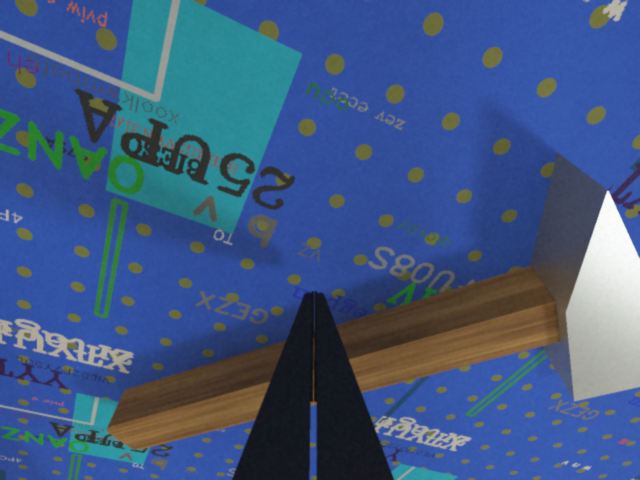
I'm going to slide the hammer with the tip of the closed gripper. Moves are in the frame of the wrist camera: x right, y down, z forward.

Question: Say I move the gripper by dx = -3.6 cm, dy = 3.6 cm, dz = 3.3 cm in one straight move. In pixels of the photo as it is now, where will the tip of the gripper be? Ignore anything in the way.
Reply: (233, 369)

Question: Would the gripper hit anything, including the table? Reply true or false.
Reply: true
